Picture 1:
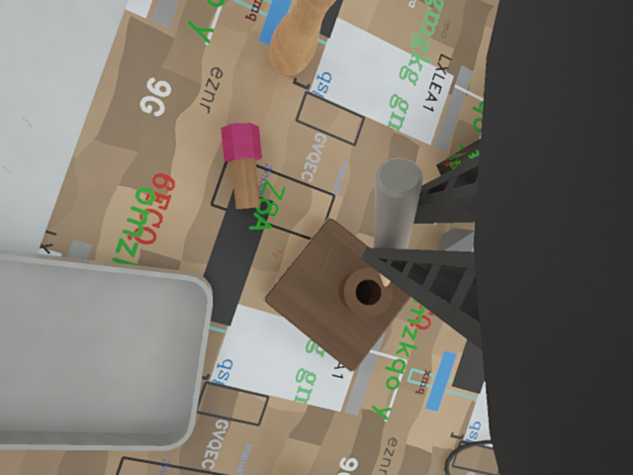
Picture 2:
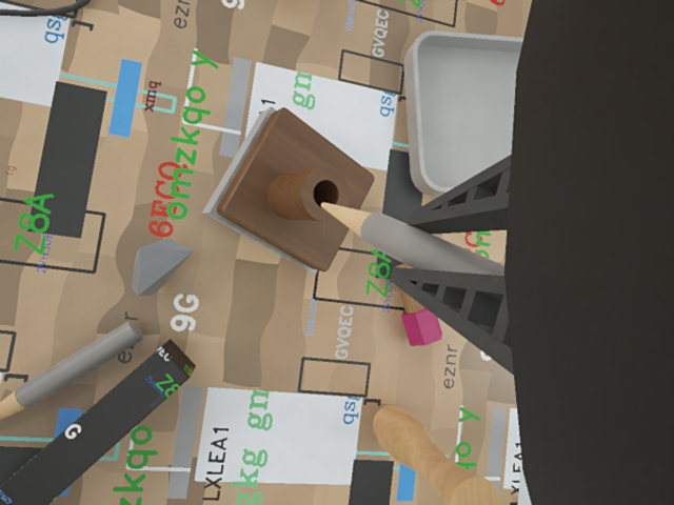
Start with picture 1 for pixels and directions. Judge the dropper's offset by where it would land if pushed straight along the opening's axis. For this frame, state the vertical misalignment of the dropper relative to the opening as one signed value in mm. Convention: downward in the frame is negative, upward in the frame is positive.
+3 mm
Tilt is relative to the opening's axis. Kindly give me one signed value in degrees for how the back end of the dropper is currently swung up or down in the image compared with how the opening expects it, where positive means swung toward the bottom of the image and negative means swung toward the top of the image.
-17.0°
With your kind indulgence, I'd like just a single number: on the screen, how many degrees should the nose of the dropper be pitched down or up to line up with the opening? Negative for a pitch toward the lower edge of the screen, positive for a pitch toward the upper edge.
+17.0°
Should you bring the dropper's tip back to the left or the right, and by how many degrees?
The left, 7.3°
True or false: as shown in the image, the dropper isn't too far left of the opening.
True
